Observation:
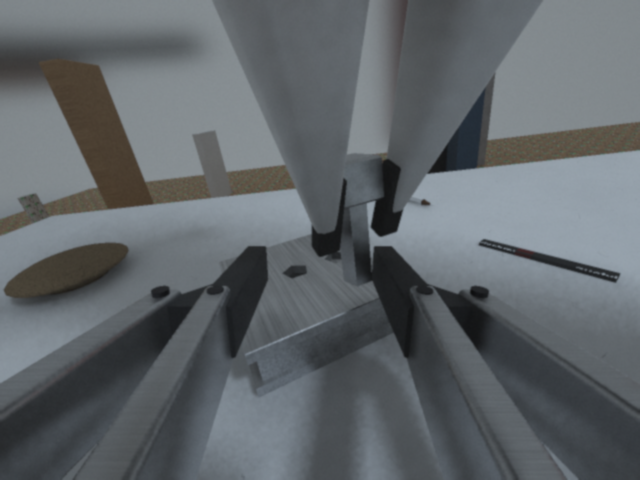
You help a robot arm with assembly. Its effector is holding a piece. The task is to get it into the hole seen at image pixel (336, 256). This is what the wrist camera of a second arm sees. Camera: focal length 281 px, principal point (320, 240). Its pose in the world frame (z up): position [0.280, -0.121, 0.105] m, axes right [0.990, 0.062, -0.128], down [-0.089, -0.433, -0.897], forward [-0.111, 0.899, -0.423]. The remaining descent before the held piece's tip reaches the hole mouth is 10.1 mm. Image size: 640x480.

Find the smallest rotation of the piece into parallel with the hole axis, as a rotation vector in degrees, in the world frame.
[2, 0, 0]
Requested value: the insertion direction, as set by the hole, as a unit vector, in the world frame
[0.00, 0.00, -1.00]
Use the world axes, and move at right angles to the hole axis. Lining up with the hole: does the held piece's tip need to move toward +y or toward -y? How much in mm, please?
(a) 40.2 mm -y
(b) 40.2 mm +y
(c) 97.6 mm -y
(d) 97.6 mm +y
b
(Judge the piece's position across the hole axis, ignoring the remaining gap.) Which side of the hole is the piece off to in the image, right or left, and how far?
Right, 9.7 mm
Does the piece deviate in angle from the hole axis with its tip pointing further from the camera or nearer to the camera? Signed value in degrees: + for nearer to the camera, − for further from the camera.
2
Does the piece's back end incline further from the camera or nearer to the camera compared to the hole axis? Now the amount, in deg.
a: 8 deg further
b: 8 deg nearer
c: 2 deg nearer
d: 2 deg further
d
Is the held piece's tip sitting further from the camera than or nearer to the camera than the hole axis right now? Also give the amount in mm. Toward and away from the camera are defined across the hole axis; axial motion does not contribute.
nearer, 40.5 mm
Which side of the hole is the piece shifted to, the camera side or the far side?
The camera side, 40.5 mm.
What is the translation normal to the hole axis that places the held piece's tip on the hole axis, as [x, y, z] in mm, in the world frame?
[-11.0, 40.2, 0.0]
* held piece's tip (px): (358, 279)
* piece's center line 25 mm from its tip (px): (353, 226)
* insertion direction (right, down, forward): [0.13, 0.90, 0.42]
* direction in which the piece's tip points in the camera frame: [0.13, 0.91, 0.38]
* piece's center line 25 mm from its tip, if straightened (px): (354, 227)
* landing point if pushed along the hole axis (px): (359, 297)
